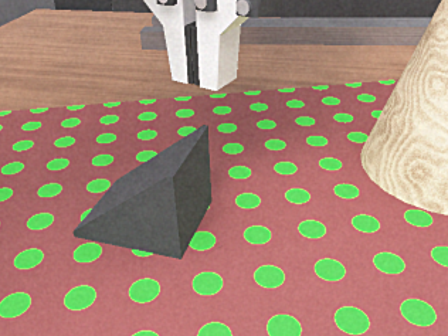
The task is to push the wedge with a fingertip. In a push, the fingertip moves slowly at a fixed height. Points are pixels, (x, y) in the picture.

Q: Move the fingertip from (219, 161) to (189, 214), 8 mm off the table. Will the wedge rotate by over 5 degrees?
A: Yes.
